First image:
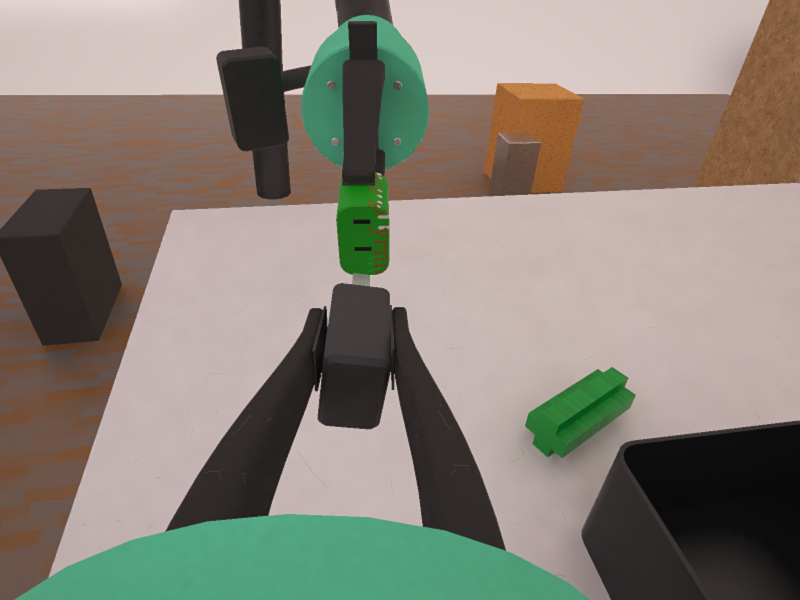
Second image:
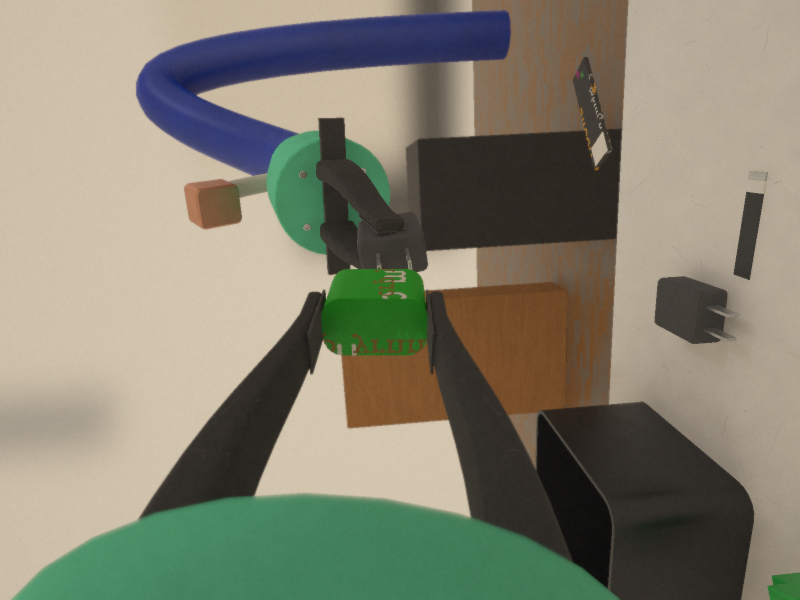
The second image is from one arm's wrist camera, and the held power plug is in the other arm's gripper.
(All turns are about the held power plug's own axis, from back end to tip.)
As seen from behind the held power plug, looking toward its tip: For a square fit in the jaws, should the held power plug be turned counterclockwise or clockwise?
Counterclockwise
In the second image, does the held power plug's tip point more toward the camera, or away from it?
Toward
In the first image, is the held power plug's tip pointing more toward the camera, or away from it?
Away
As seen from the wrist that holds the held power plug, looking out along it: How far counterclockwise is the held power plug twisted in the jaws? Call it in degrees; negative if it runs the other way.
-9
